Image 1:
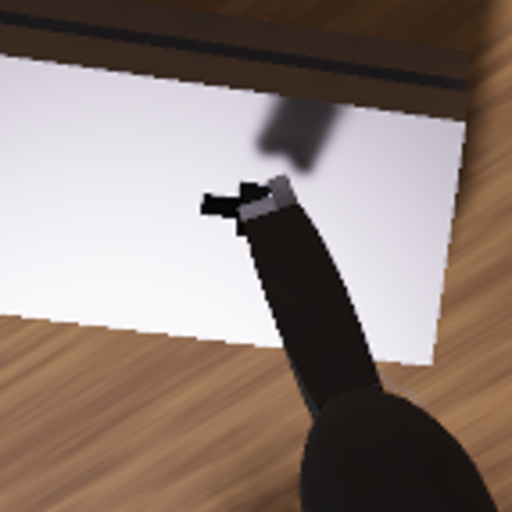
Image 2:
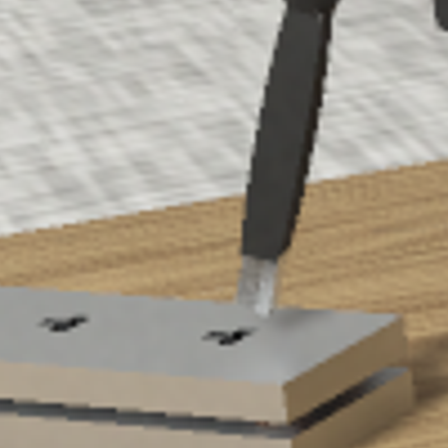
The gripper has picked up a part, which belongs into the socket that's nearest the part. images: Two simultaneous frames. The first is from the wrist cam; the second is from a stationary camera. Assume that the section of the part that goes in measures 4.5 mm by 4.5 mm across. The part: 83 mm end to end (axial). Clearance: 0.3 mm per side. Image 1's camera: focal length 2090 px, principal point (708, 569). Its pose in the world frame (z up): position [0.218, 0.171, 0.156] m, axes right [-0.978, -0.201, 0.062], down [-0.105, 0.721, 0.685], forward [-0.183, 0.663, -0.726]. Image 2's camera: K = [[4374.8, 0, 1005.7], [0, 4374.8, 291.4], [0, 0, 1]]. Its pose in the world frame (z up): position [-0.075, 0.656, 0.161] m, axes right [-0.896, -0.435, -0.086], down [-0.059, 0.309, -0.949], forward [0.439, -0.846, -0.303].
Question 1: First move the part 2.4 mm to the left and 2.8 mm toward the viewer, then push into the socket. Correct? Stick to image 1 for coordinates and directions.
No. That move goes the wrong way. Tilt the part's rear end 13° to the left and 12° away from the viewer, pivoting on its tip. Twist it 21° clockwise, as seen from its rear end. Shift the part 2.4 mm to the left and 2.8 mm away from the viewer. Then push it straight in.
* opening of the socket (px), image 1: (234, 208)
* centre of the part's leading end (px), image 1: (267, 205)
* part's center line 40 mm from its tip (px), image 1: (372, 459)
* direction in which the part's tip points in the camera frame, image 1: [-0.33, -0.55, 0.77]
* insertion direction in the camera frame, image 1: [-0.06, -0.69, 0.73]
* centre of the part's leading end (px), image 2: (254, 307)
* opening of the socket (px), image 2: (225, 335)
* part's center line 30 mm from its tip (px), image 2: (300, 58)
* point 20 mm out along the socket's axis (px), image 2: (201, 169)
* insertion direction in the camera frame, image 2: [0.09, 0.95, 0.30]
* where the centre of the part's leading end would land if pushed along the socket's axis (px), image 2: (257, 330)
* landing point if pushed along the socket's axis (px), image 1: (270, 186)
